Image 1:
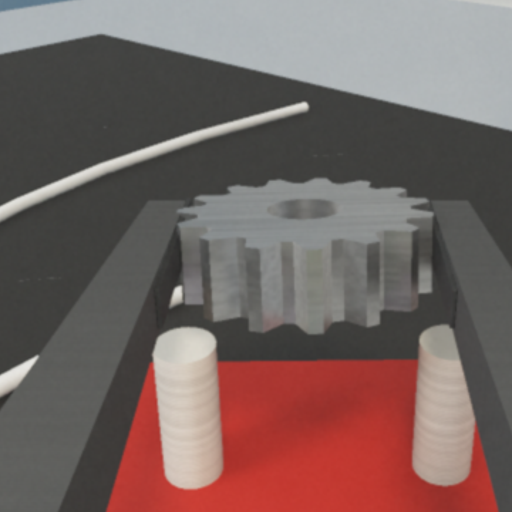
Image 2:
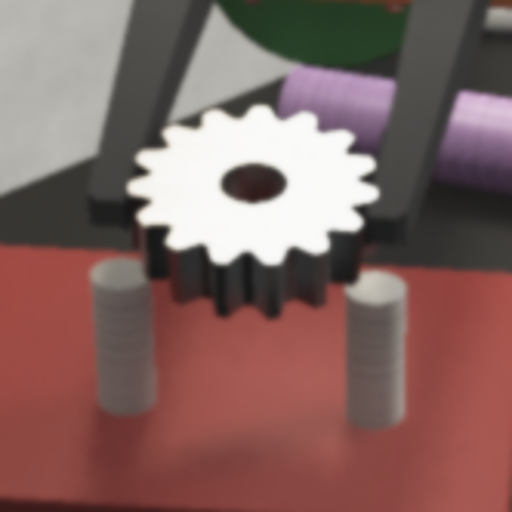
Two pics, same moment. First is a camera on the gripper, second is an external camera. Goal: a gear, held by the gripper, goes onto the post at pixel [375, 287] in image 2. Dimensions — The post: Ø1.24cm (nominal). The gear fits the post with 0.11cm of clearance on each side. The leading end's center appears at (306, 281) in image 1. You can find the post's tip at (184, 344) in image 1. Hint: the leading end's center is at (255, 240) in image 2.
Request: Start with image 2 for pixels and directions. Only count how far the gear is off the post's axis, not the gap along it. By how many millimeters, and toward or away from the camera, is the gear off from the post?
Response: 1 mm toward the camera.
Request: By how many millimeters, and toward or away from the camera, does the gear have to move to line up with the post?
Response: 1 mm away from the camera.
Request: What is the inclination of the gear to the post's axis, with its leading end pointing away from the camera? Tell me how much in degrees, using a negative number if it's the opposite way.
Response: +9
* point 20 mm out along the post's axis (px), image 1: (177, 255)
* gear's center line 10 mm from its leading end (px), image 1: (305, 232)
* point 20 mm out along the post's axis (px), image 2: (376, 202)
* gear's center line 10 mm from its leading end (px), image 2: (254, 202)
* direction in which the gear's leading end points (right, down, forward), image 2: [-0.02, 0.72, 0.70]
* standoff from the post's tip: 12 mm
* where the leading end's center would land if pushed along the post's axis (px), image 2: (255, 291)
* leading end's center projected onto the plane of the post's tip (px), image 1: (306, 332)
